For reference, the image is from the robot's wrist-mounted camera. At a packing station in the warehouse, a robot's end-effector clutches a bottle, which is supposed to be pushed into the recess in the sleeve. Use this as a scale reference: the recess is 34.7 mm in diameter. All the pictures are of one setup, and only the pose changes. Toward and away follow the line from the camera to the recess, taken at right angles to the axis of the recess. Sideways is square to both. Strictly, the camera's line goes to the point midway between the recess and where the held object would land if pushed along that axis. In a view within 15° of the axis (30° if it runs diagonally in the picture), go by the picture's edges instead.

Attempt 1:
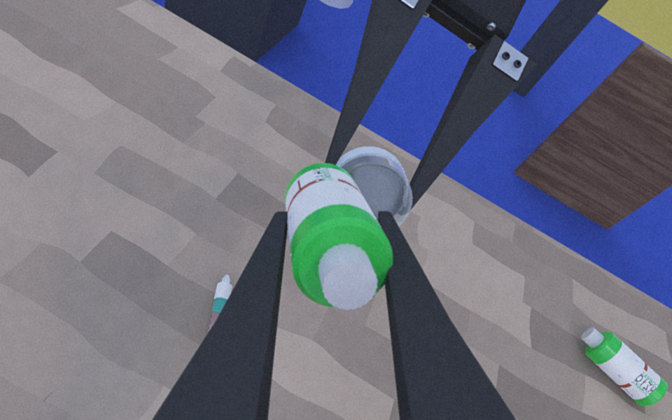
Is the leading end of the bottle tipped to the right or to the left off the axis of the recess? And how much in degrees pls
left, 8 degrees
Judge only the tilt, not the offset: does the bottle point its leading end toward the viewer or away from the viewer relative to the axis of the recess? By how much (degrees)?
away, 3 degrees
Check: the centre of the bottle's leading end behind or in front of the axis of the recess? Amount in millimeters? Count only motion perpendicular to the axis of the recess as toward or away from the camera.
in front, 6 mm
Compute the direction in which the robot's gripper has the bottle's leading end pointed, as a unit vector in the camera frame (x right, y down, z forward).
[-0.14, -0.36, 0.92]
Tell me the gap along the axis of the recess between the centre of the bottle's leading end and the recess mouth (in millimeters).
5 mm

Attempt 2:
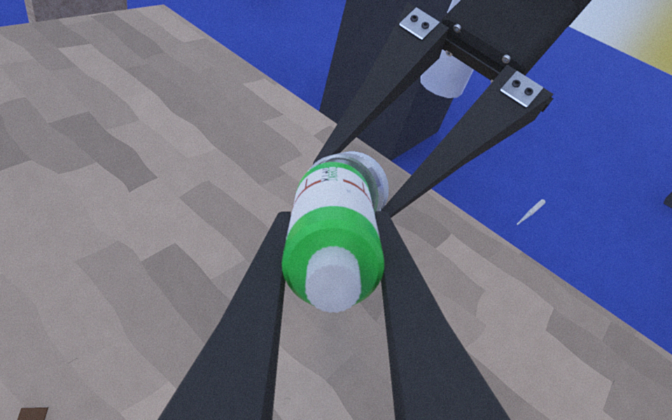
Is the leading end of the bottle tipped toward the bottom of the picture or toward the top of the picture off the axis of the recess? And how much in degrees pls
up, 18 degrees
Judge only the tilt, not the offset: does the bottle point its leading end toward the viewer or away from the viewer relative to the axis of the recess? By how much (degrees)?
away, 12 degrees
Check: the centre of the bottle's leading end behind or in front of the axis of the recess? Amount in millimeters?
in front, 2 mm
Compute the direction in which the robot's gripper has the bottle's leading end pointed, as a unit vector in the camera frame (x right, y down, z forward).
[-0.01, -0.38, 0.93]
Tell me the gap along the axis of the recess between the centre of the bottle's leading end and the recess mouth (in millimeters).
14 mm

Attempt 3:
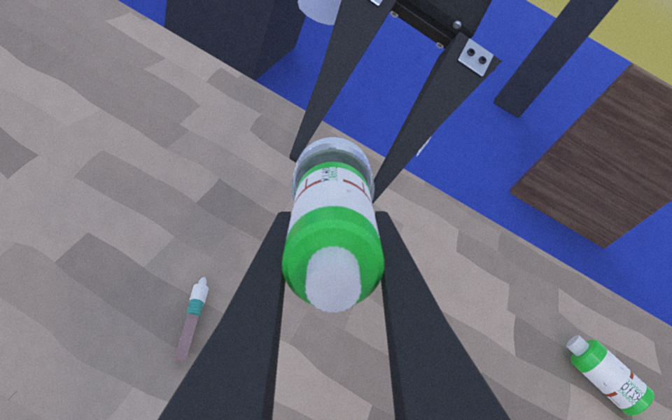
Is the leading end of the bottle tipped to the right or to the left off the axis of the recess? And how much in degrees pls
0 degrees
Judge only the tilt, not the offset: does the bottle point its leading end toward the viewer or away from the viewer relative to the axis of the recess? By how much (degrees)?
0 degrees
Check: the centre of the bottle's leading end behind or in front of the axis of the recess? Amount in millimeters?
0 mm
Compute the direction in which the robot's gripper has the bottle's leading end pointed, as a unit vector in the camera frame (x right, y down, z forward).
[-0.01, -0.38, 0.93]
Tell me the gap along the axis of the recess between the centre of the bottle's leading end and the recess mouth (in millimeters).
9 mm

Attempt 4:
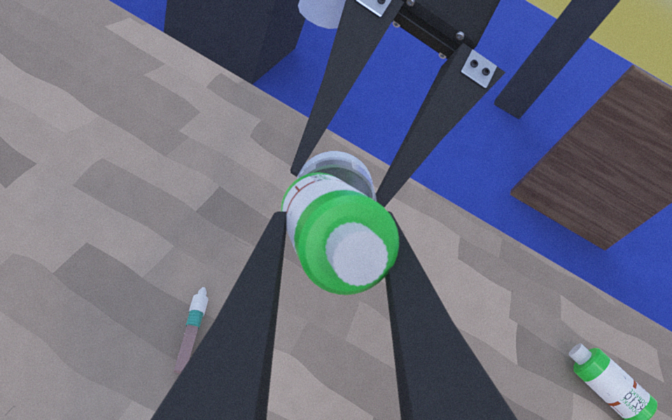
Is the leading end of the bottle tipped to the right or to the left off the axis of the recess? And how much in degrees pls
left, 11 degrees
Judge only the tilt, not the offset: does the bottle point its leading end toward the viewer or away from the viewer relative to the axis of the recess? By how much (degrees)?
away, 11 degrees
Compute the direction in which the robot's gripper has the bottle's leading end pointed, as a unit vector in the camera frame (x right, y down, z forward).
[-0.20, -0.19, 0.96]
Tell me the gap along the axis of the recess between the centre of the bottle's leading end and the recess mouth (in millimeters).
4 mm

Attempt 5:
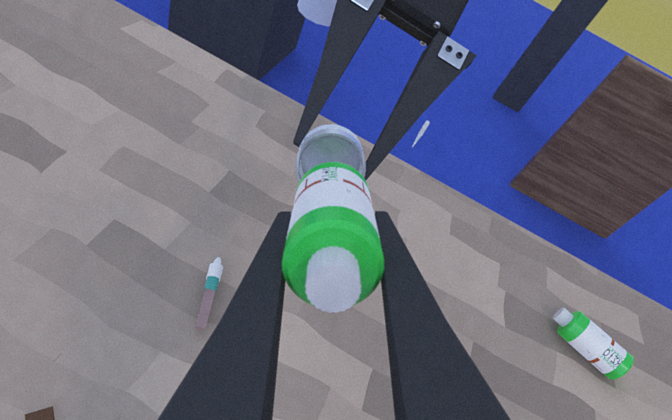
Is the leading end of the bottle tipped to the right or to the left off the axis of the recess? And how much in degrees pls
0 degrees
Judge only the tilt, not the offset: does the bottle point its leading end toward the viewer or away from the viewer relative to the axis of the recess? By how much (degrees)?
0 degrees
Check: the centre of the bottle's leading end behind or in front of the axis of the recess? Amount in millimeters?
in front, 2 mm
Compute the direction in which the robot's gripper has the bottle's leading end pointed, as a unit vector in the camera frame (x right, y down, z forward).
[-0.01, -0.38, 0.93]
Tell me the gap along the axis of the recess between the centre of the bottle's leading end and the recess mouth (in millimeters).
50 mm

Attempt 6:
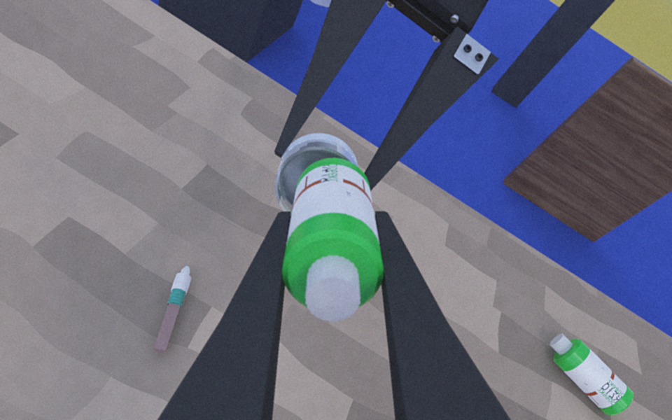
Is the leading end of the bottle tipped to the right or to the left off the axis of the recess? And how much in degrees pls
0 degrees
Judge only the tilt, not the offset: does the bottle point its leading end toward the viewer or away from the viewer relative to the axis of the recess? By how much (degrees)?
toward, 2 degrees
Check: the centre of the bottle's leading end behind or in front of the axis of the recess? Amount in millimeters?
0 mm
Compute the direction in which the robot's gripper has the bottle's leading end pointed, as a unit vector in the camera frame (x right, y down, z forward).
[0.00, -0.45, 0.89]
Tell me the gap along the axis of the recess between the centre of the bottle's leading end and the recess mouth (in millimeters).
2 mm

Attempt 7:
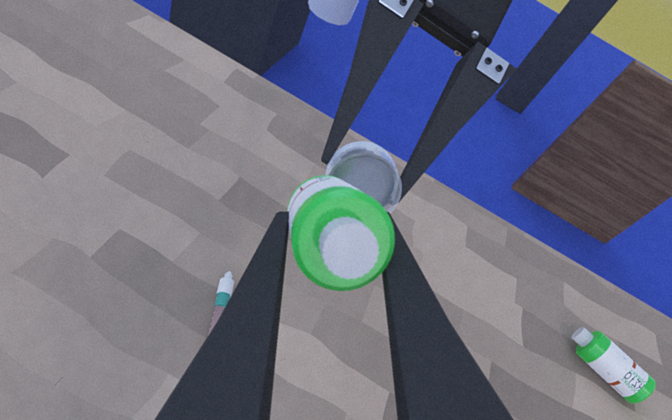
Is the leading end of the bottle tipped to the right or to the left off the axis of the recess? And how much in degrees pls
left, 8 degrees
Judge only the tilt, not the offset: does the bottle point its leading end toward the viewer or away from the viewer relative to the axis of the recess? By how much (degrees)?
away, 14 degrees
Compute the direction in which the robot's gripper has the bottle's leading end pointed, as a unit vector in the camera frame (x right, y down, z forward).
[-0.13, -0.14, 0.98]
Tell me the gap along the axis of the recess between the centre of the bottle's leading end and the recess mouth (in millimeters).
28 mm

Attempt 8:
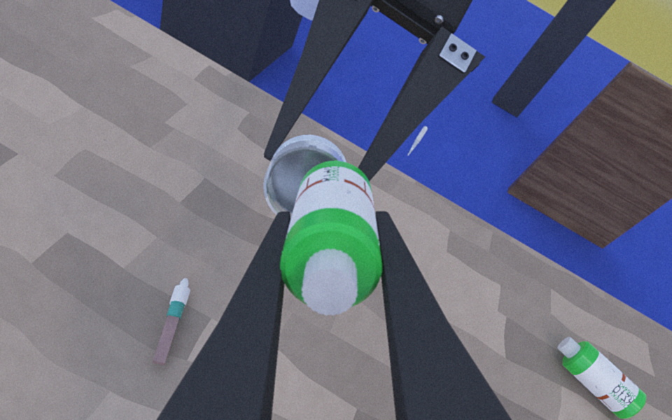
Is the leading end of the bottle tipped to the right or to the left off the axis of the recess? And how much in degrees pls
right, 2 degrees
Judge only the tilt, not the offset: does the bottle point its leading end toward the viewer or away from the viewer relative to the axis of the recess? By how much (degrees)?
toward, 1 degree
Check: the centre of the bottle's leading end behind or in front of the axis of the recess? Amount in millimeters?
behind, 1 mm
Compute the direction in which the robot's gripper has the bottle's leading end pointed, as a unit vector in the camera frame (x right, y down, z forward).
[0.02, -0.40, 0.92]
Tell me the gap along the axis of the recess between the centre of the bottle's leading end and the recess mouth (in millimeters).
2 mm
